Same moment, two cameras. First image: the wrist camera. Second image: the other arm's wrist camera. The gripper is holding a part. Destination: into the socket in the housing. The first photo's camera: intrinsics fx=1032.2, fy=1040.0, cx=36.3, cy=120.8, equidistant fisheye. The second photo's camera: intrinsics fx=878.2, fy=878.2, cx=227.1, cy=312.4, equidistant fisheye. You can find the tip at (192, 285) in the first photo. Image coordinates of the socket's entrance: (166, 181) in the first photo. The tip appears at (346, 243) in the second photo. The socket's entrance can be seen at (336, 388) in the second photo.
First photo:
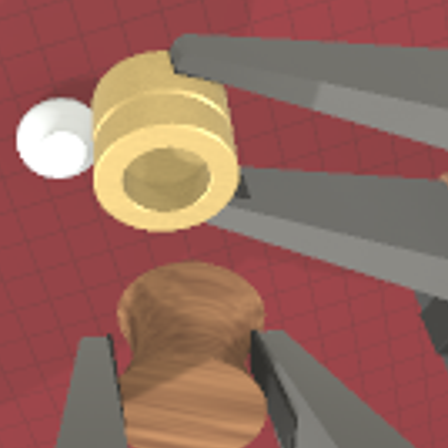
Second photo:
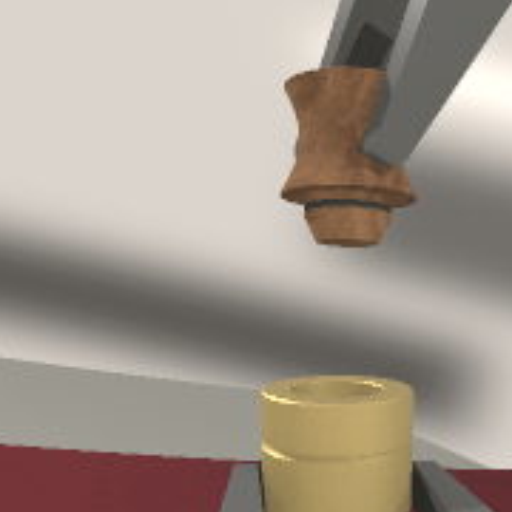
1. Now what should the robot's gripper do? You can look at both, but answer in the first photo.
Swing the part's back end 6 deg to the right and 7 deg further from the camera, pivoting on its tip. Move the part 0.3 cm to the left. Then slide it straight in.
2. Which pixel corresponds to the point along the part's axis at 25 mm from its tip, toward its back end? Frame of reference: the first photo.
(186, 394)
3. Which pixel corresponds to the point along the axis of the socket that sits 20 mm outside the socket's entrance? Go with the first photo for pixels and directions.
(173, 259)
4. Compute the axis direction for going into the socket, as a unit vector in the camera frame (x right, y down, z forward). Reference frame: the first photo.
[0.03, -0.65, 0.76]
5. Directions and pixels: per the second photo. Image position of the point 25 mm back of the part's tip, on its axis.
(350, 107)
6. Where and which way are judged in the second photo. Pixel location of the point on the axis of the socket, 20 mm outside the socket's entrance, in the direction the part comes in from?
(336, 279)
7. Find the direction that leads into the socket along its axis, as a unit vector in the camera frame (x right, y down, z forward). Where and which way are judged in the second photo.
[0.02, 0.99, 0.10]
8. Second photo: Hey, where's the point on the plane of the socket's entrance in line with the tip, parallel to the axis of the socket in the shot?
(347, 390)
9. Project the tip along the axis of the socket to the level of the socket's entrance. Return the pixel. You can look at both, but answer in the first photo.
(181, 178)
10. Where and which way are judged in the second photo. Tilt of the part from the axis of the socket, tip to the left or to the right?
Left
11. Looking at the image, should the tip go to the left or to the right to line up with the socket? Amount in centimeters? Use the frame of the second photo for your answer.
Left, 0.2 cm
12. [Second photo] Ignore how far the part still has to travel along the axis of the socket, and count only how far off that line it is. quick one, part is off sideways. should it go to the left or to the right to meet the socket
to the left
